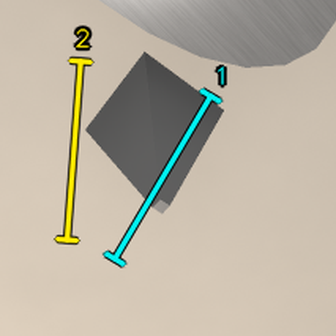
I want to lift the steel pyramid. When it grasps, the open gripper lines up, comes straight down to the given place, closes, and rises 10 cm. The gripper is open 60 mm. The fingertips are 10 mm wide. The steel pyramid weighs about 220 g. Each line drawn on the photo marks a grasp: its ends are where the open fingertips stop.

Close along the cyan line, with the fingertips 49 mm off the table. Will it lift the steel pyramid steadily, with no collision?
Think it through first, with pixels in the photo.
Open fingertips: (114, 258) and (210, 96)
Way in: clear.
The fingers overlap it by 11 mm from their tips.
Width at the pads: 10 mm
Once gripped, the pads press on it about 15° from head-on.
Weight: about 220 g
Center of mass: (155, 139), 0 mm horizontally from the middle of where it's gripped
The pads can hold that.
Answer: Yes
